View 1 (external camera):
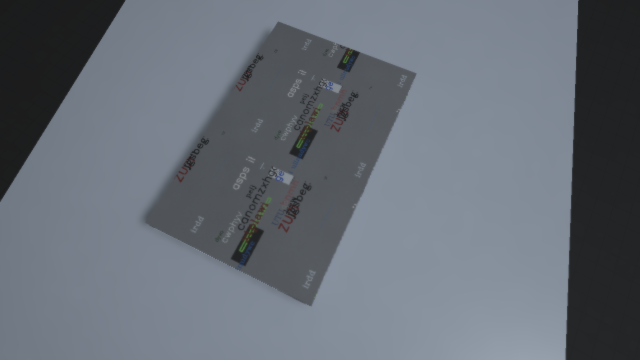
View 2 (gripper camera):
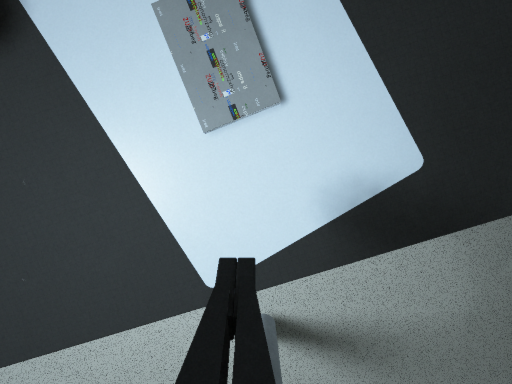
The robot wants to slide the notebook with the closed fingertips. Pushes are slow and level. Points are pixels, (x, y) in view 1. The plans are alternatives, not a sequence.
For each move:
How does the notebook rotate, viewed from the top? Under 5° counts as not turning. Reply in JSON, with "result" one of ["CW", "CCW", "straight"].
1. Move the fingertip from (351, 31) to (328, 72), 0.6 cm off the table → {"result": "straight"}
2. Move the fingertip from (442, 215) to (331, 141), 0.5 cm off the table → {"result": "CCW"}
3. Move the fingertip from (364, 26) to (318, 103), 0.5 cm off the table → {"result": "straight"}
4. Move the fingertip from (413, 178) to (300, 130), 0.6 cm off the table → {"result": "CCW"}
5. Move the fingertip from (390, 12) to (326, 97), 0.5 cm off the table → {"result": "straight"}
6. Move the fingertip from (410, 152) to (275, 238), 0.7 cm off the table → {"result": "CW"}
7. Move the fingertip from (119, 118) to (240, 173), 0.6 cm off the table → {"result": "CCW"}
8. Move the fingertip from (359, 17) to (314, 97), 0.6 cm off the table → {"result": "straight"}
